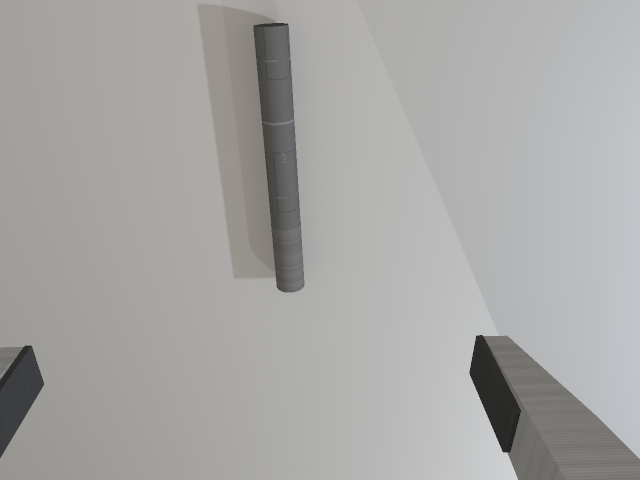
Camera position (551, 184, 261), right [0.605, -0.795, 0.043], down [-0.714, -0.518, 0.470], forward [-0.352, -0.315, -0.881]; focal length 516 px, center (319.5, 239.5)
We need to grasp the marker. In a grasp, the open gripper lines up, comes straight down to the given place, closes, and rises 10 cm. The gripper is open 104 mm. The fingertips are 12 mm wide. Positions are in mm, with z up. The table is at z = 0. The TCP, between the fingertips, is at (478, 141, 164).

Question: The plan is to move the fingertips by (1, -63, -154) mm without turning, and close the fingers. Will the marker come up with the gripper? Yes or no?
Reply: No

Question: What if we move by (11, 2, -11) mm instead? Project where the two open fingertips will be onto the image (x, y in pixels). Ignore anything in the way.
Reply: (70, 301) and (484, 293)

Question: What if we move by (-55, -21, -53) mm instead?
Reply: (94, 384) and (367, 377)
